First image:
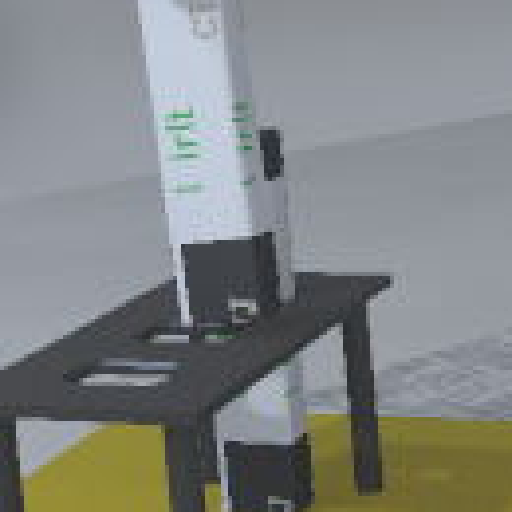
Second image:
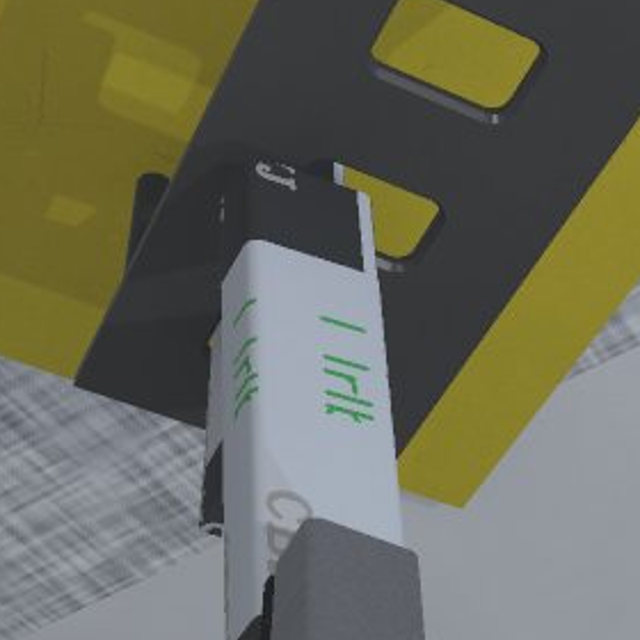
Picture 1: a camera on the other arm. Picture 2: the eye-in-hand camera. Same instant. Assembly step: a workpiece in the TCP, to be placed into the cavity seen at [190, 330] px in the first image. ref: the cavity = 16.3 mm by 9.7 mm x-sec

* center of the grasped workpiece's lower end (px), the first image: (232, 317)
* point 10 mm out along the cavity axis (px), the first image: (184, 270)
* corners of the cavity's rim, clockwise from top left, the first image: (131, 338), (160, 321), (248, 323), (221, 340)
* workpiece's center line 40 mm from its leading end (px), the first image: (198, 69)
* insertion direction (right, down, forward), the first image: [0.09, 0.99, 0.05]
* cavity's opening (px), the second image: (361, 216)
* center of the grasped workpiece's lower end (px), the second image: (295, 202)
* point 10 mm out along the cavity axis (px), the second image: (362, 272)
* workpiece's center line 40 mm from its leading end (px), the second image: (311, 489)
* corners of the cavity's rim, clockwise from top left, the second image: (313, 157), (446, 210), (406, 272), (276, 222)
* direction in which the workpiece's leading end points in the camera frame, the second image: [-0.07, -0.78, 0.62]
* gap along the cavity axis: 2 mm
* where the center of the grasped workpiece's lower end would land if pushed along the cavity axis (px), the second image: (296, 188)
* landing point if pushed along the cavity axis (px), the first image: (234, 332)
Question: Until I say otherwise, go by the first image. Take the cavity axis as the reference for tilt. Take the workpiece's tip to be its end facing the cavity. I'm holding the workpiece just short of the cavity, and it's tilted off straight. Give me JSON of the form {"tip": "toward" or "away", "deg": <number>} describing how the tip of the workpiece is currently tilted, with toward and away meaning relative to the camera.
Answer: {"tip": "toward", "deg": 6}
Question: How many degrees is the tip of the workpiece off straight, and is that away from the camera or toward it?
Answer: 6°, toward the camera
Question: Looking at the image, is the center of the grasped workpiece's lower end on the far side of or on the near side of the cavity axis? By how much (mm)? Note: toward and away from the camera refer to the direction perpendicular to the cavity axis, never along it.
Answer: near side, 4 mm
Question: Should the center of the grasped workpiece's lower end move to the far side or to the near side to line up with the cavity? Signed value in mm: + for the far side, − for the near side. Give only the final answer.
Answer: 4
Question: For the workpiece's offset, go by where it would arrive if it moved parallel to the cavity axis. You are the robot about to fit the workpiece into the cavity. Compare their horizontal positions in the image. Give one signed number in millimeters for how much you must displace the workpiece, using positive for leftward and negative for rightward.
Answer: +7 mm
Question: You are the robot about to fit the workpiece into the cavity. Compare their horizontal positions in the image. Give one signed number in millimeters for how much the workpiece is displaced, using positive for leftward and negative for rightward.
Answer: -7 mm
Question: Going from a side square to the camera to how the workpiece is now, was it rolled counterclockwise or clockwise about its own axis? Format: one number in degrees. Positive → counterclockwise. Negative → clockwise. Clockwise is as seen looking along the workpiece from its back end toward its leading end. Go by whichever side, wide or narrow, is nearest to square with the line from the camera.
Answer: -28
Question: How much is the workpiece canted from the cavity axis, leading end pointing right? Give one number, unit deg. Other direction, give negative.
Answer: 2
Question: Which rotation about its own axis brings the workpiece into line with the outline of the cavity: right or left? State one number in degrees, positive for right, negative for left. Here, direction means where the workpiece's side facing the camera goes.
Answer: 0
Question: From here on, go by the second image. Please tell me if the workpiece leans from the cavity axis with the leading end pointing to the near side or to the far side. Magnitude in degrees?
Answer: near side, 6°
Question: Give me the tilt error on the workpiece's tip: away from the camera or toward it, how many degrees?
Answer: Toward the camera, 6°
